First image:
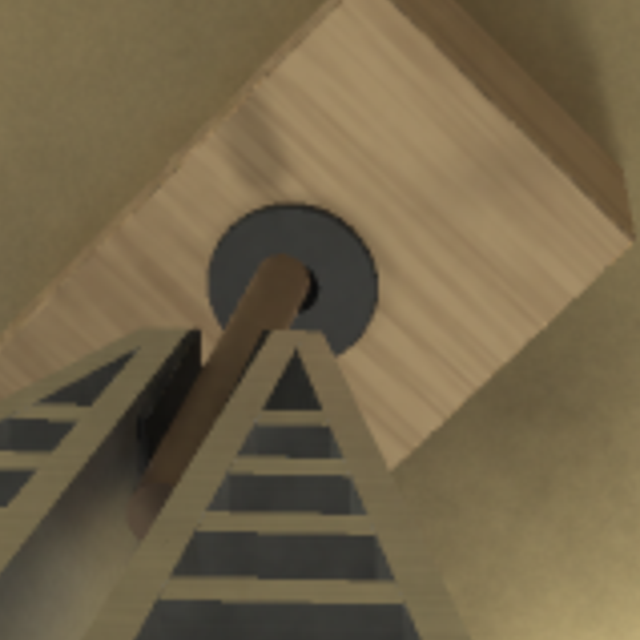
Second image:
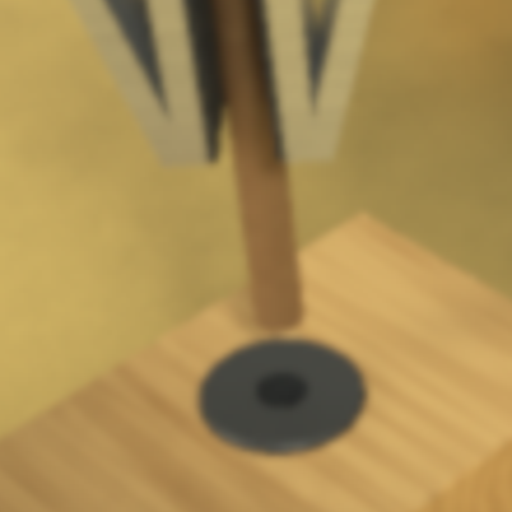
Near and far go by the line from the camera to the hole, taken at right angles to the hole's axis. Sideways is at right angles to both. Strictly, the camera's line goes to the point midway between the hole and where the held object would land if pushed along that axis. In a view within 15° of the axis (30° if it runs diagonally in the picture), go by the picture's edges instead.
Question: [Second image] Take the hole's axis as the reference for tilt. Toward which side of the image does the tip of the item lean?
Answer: Right
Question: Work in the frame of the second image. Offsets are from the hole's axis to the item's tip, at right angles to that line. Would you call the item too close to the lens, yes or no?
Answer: No
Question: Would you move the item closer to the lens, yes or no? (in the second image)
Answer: Yes
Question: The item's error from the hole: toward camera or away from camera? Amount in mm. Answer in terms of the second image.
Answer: Away from camera, 3 mm.
